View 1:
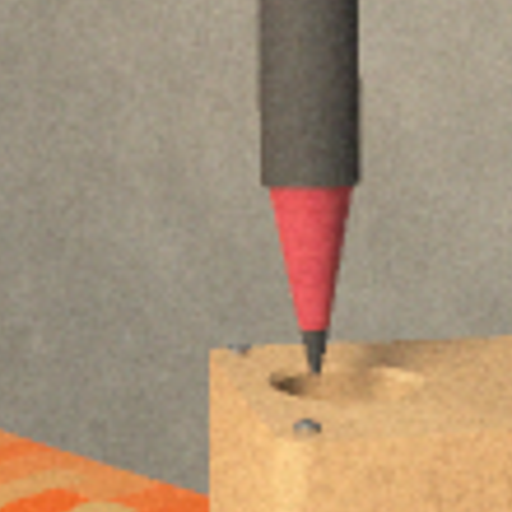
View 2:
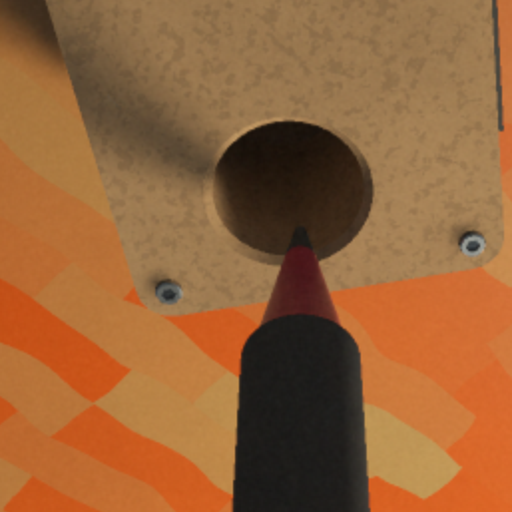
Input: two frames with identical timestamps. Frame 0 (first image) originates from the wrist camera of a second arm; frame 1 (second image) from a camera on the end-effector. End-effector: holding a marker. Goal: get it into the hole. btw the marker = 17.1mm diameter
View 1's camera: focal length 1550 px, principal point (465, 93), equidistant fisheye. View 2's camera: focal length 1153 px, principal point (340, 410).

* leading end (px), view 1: (315, 374)
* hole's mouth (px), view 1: (345, 381)
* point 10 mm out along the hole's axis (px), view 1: (347, 325)
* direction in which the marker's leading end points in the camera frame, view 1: [0.01, 1.00, 0.03]
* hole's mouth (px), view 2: (288, 195)
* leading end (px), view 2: (300, 230)
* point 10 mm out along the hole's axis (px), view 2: (291, 228)
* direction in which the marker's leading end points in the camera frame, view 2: [-0.03, -0.68, 0.73]
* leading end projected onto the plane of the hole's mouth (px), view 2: (299, 224)
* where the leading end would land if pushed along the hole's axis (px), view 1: (315, 384)

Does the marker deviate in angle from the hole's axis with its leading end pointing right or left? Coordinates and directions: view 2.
right

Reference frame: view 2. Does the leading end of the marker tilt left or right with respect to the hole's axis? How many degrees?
right, 3°

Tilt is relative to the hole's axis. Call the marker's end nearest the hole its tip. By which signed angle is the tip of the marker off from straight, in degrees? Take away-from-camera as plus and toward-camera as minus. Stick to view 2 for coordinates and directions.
-2°

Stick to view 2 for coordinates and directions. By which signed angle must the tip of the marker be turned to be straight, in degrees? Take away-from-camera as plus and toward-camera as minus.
+2°

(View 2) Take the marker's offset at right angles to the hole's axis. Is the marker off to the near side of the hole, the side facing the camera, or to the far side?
far

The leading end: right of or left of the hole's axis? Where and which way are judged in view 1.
left

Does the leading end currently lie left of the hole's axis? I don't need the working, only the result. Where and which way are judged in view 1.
yes
